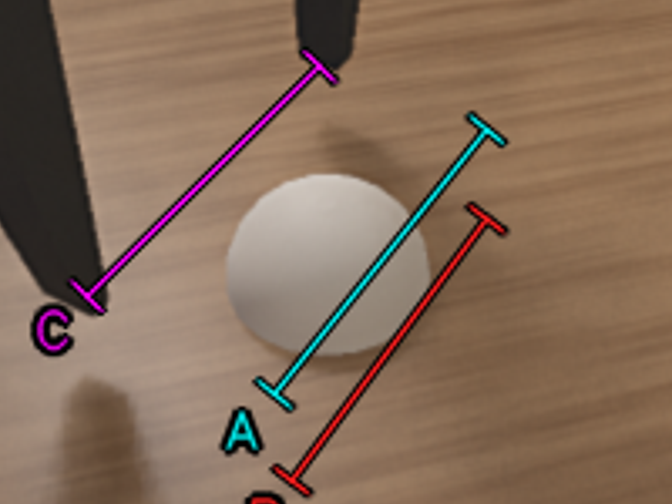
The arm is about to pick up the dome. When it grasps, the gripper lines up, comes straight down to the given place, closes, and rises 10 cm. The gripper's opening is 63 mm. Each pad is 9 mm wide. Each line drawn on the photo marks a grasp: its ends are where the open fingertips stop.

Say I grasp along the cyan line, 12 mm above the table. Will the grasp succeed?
No
